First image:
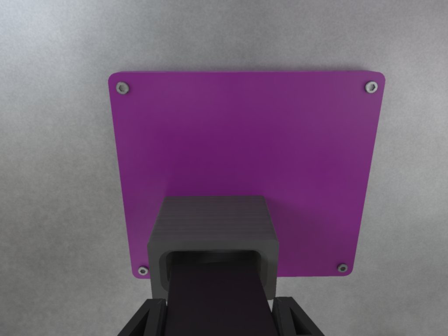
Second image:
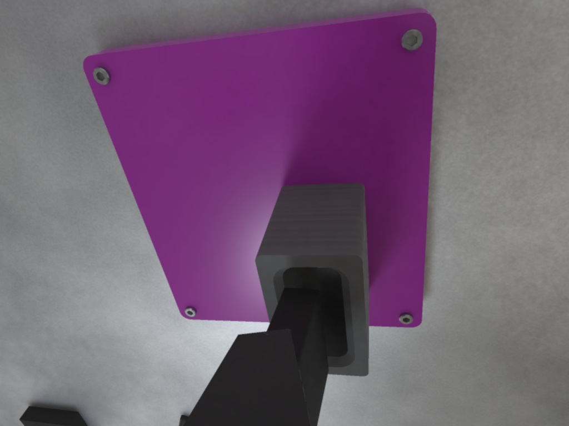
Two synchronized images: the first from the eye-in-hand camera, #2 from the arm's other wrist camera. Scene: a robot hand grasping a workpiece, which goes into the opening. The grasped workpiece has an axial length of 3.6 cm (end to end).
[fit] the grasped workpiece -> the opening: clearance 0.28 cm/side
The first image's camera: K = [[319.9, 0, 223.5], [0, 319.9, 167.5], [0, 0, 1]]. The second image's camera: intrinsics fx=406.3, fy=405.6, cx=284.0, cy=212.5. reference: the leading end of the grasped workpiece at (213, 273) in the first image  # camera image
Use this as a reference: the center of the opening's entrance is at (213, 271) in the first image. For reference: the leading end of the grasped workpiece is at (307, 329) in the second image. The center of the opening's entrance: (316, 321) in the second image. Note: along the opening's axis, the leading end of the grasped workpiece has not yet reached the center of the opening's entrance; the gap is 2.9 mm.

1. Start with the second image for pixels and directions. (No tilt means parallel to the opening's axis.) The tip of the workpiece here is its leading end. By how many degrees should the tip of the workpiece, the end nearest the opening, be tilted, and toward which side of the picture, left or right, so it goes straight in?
5° to the left
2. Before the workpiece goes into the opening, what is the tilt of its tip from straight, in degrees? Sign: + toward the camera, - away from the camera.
-4°
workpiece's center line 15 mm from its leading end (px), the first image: (216, 304)
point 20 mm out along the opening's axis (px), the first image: (212, 318)
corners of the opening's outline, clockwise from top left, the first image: (164, 254), (262, 253), (260, 288), (166, 289)
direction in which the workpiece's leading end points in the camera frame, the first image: [-0.10, -0.29, 0.95]
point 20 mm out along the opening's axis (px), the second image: (305, 390)
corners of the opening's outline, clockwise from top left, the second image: (279, 272), (339, 273), (348, 363), (296, 360)
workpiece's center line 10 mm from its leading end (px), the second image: (298, 360)
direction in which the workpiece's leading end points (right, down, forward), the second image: [0.26, -0.48, 0.84]
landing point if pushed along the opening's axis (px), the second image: (309, 321)
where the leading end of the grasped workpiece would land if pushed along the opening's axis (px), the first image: (213, 267)
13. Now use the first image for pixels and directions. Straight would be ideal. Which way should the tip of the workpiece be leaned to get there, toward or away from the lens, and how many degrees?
Toward the lens, 4°
